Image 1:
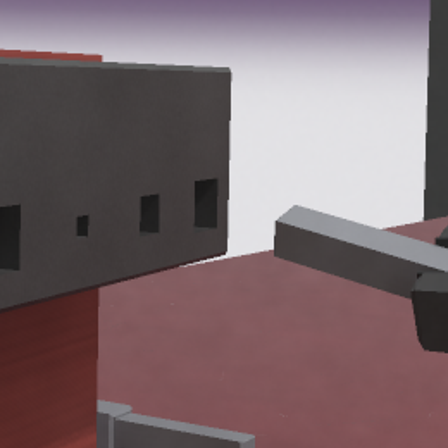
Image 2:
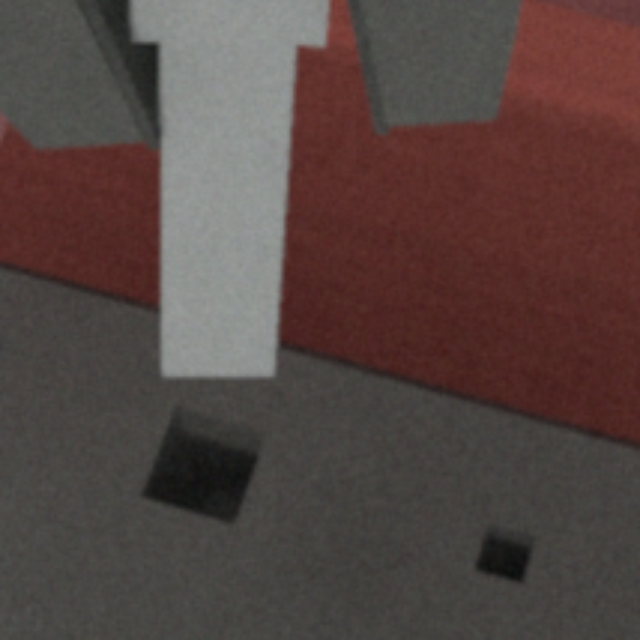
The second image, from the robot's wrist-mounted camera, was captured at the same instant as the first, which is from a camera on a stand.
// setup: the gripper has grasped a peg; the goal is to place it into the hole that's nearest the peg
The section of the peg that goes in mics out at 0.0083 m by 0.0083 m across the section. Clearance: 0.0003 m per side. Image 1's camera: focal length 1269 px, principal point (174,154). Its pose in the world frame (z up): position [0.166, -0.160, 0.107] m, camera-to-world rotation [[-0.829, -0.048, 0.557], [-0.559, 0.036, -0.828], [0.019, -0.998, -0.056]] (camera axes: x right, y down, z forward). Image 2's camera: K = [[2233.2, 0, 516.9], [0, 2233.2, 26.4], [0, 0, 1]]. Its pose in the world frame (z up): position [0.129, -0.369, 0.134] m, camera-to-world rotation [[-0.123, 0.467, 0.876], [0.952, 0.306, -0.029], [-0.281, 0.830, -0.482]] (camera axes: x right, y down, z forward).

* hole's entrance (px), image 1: (149,215)
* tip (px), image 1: (282,229)
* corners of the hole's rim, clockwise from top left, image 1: (140,196), (159,193), (159,233), (139,237)
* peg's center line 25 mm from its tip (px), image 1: (395,263)
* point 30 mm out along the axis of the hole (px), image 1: (274,224)
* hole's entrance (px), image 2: (204,464)
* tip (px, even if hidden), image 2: (219,332)
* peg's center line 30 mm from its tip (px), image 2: (226,92)
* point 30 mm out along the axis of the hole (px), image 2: (164,339)
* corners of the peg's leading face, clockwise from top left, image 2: (171,290), (268,291), (267,374), (168,374)
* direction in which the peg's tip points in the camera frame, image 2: [-0.12, 0.64, 0.76]
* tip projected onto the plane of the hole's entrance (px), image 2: (256,475)
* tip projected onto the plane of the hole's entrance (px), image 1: (139,218)

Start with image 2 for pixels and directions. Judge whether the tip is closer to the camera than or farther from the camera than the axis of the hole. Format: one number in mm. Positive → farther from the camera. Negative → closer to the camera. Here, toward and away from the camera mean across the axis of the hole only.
-2.4

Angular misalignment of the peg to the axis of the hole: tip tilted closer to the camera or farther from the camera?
closer

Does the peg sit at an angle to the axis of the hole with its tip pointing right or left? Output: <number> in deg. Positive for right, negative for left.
-9

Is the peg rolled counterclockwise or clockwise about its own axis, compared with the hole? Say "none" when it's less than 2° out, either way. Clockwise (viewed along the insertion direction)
counterclockwise

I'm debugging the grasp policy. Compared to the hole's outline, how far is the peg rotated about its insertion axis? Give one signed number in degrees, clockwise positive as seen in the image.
-20°
